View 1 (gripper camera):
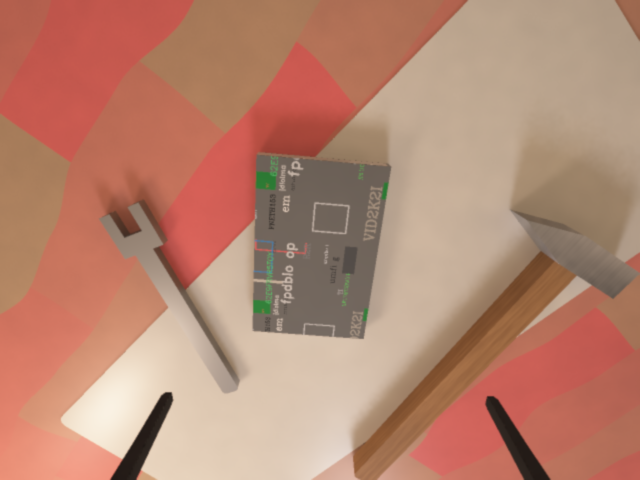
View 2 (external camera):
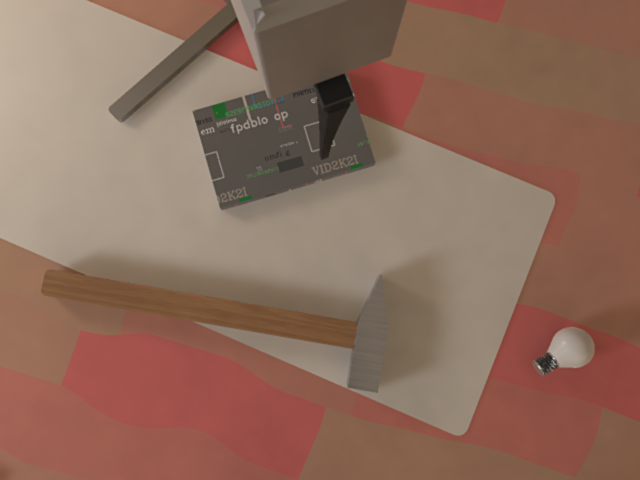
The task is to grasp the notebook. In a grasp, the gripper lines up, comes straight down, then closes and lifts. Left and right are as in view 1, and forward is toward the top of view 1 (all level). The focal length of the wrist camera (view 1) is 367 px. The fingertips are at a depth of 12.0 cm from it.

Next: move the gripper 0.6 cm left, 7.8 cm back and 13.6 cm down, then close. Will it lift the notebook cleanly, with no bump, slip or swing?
No.
